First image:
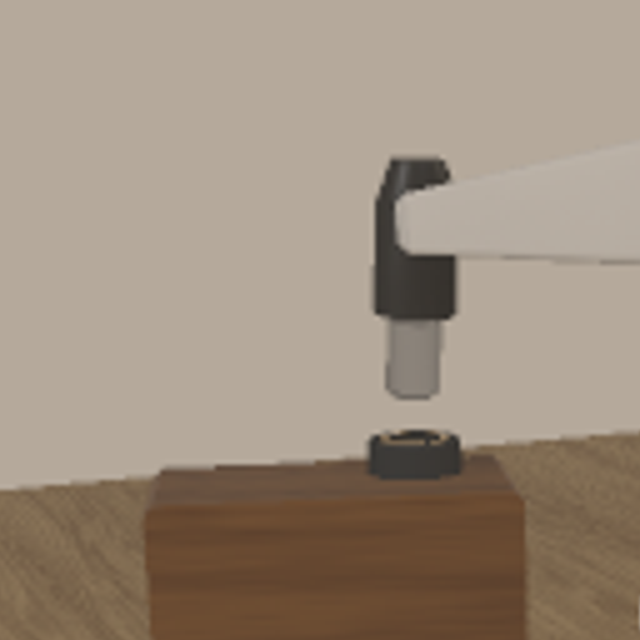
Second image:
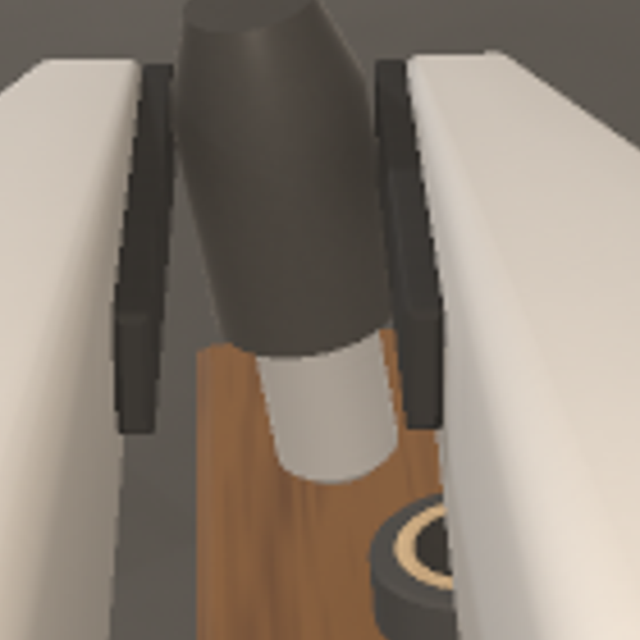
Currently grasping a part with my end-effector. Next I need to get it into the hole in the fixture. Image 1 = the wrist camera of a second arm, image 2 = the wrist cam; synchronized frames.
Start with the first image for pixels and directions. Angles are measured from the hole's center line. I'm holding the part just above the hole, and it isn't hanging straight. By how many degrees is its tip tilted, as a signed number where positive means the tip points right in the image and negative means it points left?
-3.3°

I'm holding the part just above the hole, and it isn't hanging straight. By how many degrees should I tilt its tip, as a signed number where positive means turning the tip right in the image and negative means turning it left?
3.3°

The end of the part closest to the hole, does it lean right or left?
It leans left.

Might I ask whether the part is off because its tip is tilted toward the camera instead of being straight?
No

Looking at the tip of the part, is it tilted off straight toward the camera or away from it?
Away

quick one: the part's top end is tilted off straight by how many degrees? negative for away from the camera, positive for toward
+4.6°

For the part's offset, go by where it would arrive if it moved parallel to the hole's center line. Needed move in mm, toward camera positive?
-9 mm
